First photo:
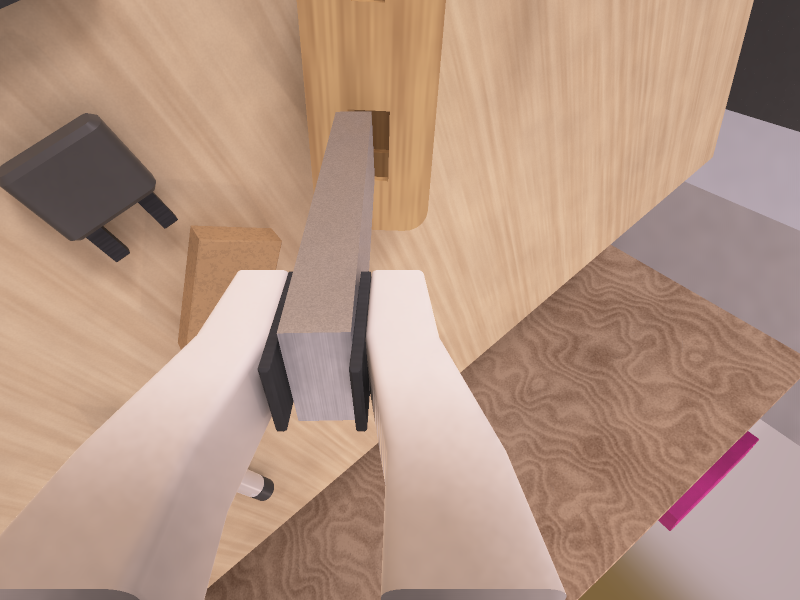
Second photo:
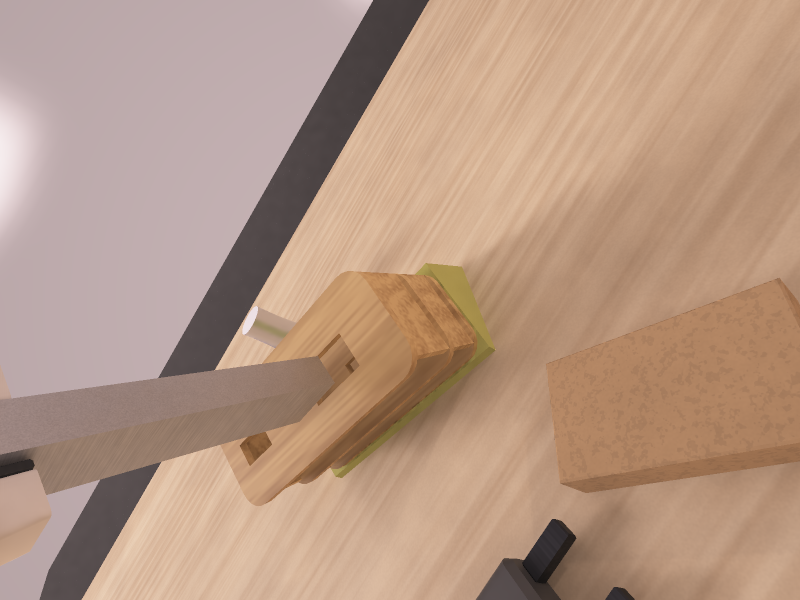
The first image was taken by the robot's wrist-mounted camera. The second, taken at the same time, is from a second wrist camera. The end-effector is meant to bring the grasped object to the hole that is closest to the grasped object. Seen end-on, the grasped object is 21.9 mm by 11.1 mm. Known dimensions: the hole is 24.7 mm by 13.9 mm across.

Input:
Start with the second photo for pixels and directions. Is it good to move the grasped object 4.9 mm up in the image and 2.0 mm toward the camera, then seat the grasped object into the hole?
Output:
Not yet. Roll the grasped object 3 deg clockwise, as seen from its rear end. Then make that move, and slide it straight in.
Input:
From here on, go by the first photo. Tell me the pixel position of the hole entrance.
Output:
[368, 147]
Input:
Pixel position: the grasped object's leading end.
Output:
[356, 146]
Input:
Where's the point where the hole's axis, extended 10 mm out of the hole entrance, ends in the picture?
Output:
[367, 159]
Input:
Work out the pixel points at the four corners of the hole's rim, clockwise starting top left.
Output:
[347, 109], [389, 111], [388, 181], [349, 179]
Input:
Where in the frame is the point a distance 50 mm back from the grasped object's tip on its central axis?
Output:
[344, 227]
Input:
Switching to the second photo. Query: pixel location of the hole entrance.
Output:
[328, 370]
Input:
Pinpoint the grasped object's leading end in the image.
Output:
[308, 389]
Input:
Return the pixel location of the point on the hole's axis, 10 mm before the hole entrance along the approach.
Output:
[308, 374]
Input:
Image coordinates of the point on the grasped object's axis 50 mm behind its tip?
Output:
[160, 421]
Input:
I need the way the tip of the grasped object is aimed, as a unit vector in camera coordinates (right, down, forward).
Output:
[0.55, 0.00, 0.83]
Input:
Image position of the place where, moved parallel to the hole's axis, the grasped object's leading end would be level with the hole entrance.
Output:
[327, 384]
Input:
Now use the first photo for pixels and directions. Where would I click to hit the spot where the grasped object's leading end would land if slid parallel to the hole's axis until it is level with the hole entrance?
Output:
[358, 135]
